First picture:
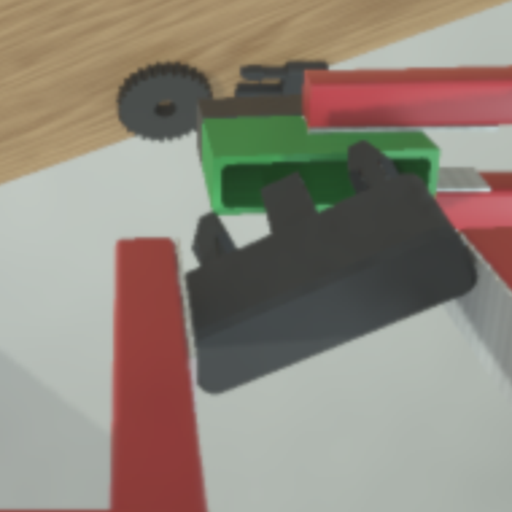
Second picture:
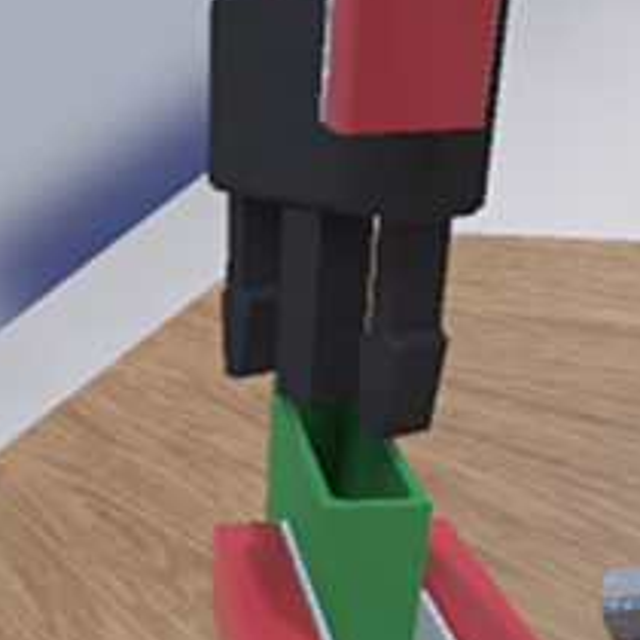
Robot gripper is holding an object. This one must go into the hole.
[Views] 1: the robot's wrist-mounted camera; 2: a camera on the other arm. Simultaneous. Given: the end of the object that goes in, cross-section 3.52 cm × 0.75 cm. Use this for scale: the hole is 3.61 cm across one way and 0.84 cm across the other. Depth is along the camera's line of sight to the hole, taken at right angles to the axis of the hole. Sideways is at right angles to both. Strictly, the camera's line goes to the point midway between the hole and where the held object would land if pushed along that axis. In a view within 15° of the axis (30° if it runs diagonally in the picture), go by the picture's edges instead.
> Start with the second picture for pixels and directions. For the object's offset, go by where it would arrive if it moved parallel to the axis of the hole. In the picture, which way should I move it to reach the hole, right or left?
right
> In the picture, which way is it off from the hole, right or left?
left
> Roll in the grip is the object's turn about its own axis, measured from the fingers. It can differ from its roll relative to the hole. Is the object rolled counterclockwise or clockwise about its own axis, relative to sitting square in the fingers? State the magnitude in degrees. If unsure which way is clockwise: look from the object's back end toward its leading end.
counterclockwise, 26.8 degrees
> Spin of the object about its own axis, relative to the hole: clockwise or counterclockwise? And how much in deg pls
counterclockwise, 26.8 degrees
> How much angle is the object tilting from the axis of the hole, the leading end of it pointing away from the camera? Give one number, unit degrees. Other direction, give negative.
-3.3
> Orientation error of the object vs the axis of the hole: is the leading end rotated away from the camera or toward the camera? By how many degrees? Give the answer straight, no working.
toward, 3.3 degrees
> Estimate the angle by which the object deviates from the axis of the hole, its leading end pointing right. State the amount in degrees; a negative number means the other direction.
0.6
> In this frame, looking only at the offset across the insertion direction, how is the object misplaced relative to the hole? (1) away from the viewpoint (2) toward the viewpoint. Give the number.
1
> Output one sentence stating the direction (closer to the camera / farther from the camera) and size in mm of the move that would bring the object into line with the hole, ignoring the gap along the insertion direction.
Move it 6.0 mm closer to the camera.
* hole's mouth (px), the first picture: (324, 183)
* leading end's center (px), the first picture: (287, 197)
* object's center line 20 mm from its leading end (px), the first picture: (301, 242)
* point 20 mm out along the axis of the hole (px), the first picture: (349, 226)
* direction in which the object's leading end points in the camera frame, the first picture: [0.12, -0.41, 0.90]
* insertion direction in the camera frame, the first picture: [0.06, -0.41, 0.91]
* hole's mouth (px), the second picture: (340, 432)
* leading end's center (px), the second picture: (317, 399)
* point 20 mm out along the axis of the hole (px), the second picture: (355, 260)
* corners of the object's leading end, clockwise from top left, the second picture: (222, 373), (269, 364), (433, 430), (378, 442)
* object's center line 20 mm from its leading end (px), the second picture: (327, 230)
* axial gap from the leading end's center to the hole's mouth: 1.7 mm
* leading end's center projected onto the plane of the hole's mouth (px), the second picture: (316, 412)
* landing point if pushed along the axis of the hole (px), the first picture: (286, 193)
